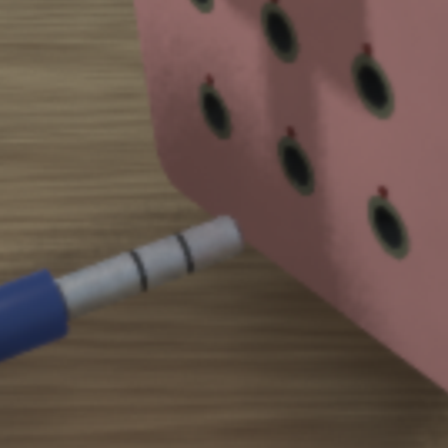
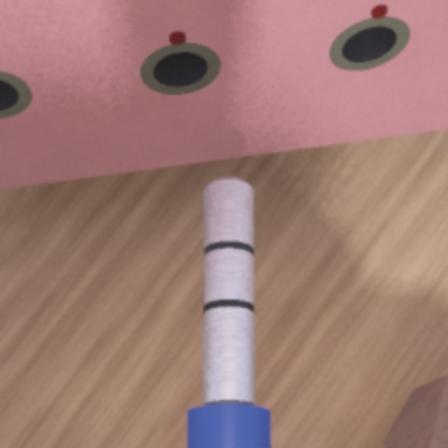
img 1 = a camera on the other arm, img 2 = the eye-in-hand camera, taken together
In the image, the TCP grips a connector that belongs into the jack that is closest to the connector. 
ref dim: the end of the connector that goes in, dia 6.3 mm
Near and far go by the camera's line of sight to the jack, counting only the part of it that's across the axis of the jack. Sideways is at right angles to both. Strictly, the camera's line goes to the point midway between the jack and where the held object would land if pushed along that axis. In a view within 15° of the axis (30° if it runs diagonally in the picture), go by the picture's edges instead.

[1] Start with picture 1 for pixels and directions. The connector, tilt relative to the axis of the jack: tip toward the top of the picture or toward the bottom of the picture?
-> down
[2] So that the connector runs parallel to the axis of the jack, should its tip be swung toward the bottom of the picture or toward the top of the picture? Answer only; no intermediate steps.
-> up
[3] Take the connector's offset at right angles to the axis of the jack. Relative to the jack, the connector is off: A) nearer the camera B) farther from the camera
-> A
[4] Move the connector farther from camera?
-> Yes
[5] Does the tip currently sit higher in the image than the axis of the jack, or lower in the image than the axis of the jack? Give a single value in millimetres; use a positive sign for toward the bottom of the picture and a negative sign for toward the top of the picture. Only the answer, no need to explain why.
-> 5.3
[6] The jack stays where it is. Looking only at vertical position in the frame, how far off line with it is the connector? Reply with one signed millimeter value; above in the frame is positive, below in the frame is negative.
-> -5.3 mm
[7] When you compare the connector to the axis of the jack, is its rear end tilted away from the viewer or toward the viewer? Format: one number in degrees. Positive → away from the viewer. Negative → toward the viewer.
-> 6
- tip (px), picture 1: (237, 232)
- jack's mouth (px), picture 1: (296, 166)
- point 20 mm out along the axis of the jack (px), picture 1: (190, 217)
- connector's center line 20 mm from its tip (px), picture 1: (117, 278)
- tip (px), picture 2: (229, 184)
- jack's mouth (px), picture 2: (180, 69)
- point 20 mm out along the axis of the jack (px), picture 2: (202, 217)
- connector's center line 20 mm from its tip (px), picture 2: (229, 333)
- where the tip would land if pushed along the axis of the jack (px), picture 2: (213, 82)
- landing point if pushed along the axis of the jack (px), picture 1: (313, 195)
